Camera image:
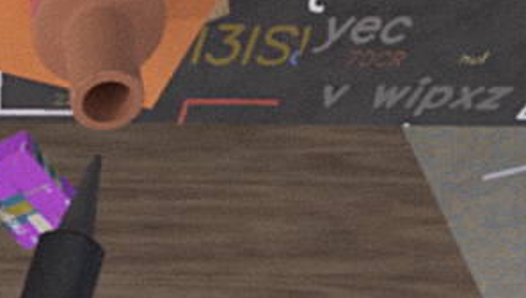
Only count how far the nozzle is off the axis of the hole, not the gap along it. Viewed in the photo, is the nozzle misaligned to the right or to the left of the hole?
Left
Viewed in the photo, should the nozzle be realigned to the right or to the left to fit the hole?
Right
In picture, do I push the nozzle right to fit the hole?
Yes
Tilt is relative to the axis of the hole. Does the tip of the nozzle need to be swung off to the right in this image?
No.
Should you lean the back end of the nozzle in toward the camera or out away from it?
toward
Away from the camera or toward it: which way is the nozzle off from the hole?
away
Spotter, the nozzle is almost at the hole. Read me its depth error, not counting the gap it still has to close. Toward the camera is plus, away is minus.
-13.2 mm
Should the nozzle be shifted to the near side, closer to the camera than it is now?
Yes
